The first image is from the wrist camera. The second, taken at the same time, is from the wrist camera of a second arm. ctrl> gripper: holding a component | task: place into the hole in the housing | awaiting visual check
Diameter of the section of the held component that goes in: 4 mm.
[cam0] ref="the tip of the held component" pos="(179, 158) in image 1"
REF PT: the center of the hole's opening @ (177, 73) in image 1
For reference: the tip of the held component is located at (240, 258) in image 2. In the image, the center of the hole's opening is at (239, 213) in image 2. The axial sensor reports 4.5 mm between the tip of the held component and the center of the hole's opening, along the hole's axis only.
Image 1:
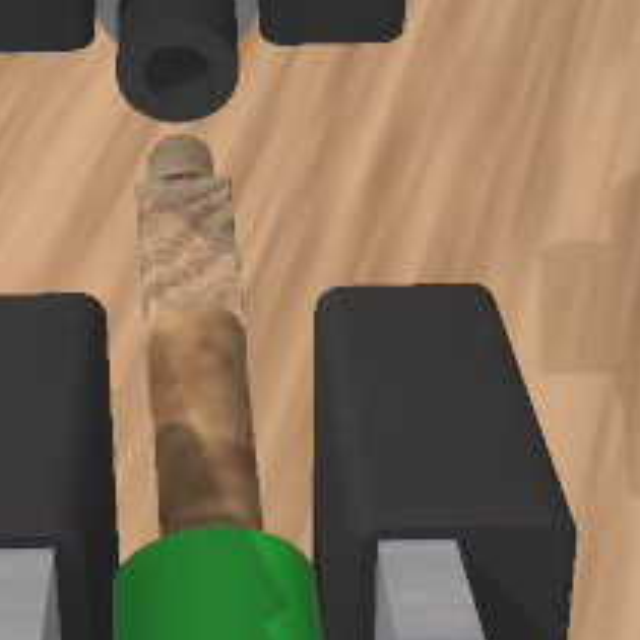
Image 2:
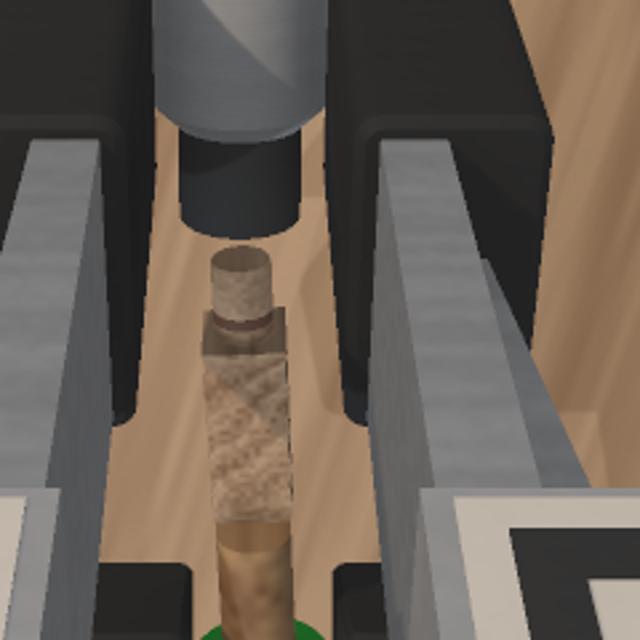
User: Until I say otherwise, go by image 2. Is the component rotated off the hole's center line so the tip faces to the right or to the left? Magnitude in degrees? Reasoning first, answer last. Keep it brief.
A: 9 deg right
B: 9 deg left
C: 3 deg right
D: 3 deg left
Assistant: Tip at (240, 258)
30 mm back along its center line: (259, 628)
If it were straight, that would be at (240, 633)
The difference has a component of 19.1 px to the right
At about 13.84 px/mm, that's 19.1 / 13.84 = 1.4 mm
Its tail end leans asin(1.4 / 30) = 3° that way, so its tip points to the left
Final answer: D
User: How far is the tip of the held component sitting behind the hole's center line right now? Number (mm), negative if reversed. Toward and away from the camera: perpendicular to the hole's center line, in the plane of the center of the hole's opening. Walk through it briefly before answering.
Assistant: Image 2: tip at (240, 258), hole at (239, 213)
Image 1: tip at (179, 158), hole at (177, 73)
Let g be the gap along the axis, d the offset away from image 2's camera, and s the offset to the right in image 2
s ≈ 0.0 mm
In image 2 it looks 2.9 mm out along the axis: 0.91 g - 0.42 d = 2.9
In image 1 it looks 5.0 mm out along the axis: 0.61 g + 0.8 d - 0.02 s = 5.0
Solving: g = 4.5 mm, d = 2.8 mm
Final answer: 2.8
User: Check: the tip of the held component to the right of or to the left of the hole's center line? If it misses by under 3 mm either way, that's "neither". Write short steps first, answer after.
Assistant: Tip at (240, 258), hole at (239, 213)
Gap along the axis ≈ 4.5 mm
Pushed straight in, it lands at (240, 195)
Its miss has a component of 0.5 px to the right
Scale that way ≈ 15.73 px/mm
Offset = 0.5 / 15.73 = 0.0 mm
Final answer: neither
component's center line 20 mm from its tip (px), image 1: (198, 400)
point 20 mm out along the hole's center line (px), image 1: (179, 301)
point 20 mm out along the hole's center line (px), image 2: (239, 484)
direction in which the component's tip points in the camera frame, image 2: [-0.05, -0.92, -0.38]
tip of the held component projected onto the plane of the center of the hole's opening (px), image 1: (179, 111)
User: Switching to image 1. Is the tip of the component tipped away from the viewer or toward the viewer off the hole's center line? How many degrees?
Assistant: 1 deg toward
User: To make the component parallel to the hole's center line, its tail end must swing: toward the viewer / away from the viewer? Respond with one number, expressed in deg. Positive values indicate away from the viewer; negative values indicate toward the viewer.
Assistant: -1
